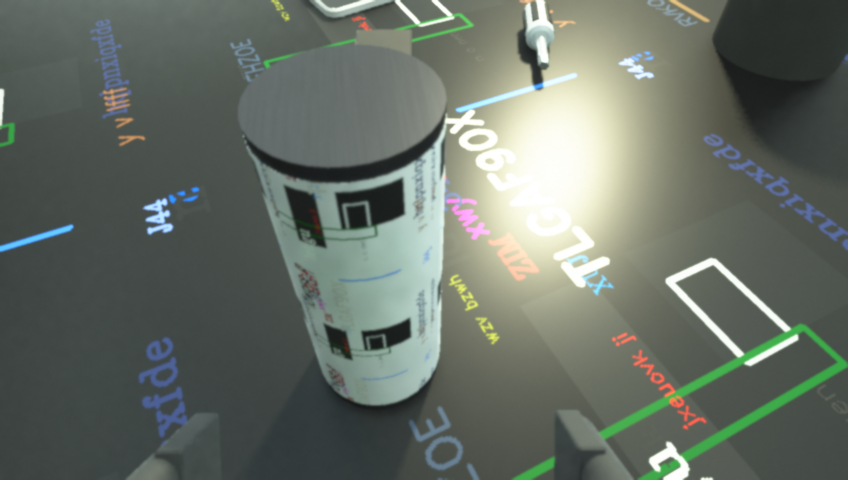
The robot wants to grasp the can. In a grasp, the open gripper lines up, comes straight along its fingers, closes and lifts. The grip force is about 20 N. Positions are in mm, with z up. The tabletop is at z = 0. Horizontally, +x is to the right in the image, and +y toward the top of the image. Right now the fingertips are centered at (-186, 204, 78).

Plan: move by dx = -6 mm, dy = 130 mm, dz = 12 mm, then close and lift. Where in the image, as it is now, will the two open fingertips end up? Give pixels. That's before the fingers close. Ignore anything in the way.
(278, 104) and (491, 102)

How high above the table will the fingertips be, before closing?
90 mm

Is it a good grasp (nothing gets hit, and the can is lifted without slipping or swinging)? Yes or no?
Yes
